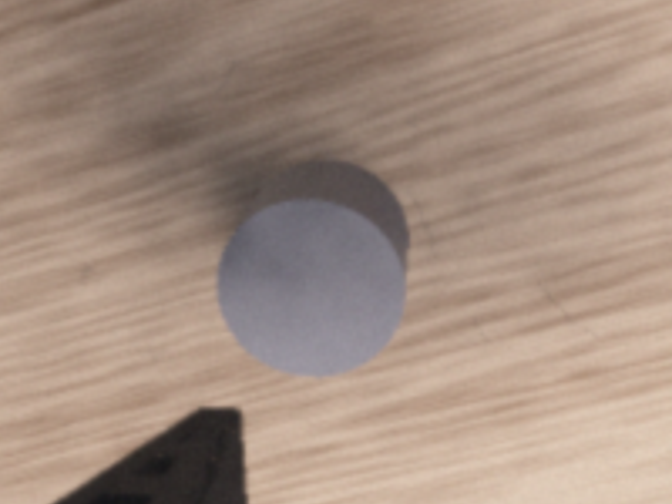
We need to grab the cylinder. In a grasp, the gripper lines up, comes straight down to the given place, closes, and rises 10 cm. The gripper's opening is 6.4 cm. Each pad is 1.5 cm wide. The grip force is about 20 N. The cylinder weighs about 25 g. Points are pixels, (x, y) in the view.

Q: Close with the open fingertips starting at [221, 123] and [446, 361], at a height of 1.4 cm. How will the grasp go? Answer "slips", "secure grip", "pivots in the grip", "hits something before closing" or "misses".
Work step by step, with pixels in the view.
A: Way in: clear.
The fingers overlap it by 1.7 cm from their tips.
Width at the pads: 3.3 cm
Once gripped, the pads press on it head-on.
Weight: about 25 g
Center of mass: [320, 263], 0.4 cm horizontally from the middle of where it's gripped
The pads can hold that.
Answer: secure grip
